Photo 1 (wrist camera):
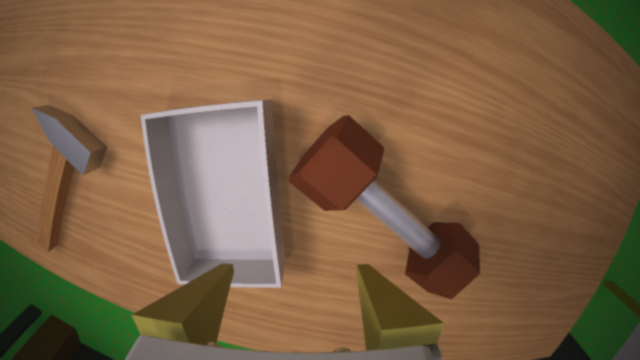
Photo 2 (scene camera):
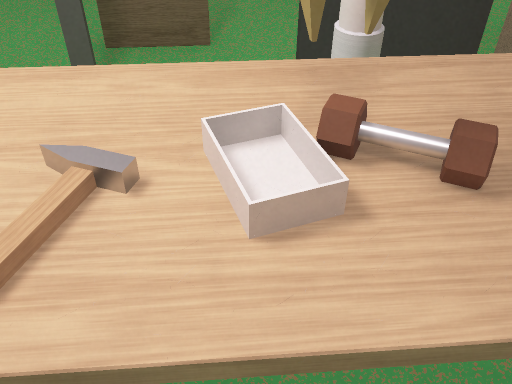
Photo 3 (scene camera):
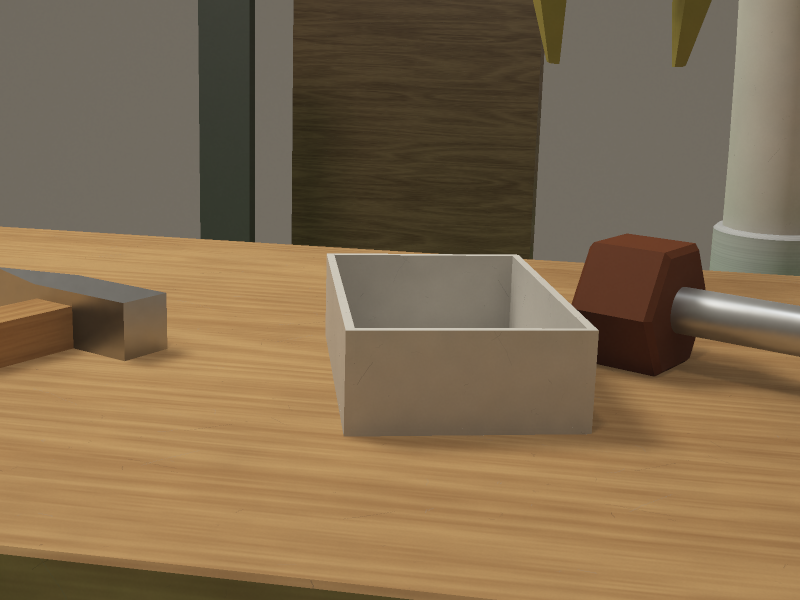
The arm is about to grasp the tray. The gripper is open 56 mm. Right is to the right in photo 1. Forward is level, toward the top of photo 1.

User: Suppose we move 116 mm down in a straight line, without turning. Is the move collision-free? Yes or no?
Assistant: No
